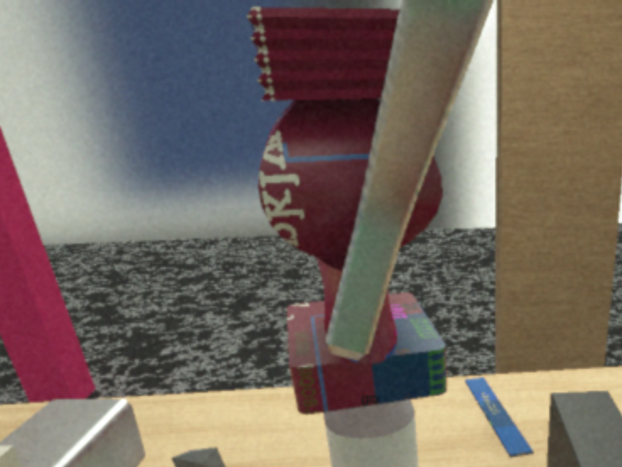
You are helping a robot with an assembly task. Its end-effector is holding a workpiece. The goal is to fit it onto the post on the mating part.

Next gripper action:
It's lined up and straight, so slide it straight on.

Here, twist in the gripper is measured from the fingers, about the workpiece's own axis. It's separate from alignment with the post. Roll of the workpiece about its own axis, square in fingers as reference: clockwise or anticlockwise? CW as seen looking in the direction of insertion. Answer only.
Anticlockwise

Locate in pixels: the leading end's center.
[364, 367]

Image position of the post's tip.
[367, 406]

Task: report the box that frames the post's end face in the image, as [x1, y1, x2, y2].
[322, 380, 414, 438]

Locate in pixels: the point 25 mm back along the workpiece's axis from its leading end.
[348, 229]

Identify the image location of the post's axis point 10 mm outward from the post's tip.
[362, 359]

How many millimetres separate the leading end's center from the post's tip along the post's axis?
8.4 mm

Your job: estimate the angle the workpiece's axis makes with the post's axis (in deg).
0°
